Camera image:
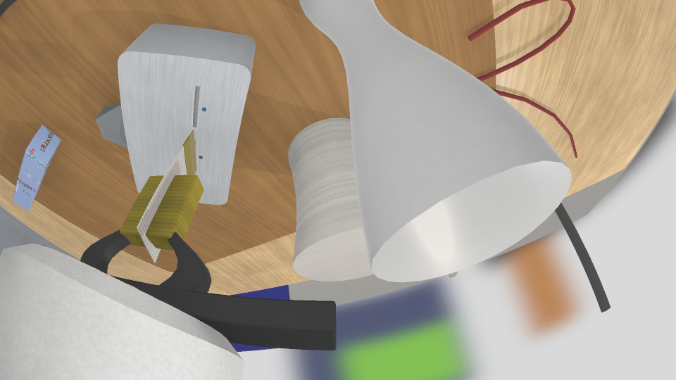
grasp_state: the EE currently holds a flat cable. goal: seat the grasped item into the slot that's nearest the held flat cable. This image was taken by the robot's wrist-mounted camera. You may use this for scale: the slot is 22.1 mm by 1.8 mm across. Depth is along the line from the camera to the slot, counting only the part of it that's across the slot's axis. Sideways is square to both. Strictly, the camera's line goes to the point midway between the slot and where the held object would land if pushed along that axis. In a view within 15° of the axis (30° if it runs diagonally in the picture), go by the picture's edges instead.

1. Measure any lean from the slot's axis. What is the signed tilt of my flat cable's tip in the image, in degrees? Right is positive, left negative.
12.7°
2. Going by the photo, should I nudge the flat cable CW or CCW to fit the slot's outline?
Nudge it 6.1° CW.
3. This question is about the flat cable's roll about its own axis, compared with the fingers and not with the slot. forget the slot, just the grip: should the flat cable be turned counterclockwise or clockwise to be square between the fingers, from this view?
counterclockwise
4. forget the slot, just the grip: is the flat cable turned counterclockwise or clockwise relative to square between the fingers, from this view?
clockwise
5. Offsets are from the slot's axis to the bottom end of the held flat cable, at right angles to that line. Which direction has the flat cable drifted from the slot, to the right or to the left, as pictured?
It has drifted to the right.
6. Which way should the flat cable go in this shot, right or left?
It should go left.
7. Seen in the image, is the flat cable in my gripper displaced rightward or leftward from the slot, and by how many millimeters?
Rightward, 4.8 mm
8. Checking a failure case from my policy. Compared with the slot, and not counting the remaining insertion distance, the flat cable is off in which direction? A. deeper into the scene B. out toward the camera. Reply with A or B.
A
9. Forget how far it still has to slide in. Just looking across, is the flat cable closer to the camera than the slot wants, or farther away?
farther away
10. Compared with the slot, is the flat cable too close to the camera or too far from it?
Too far
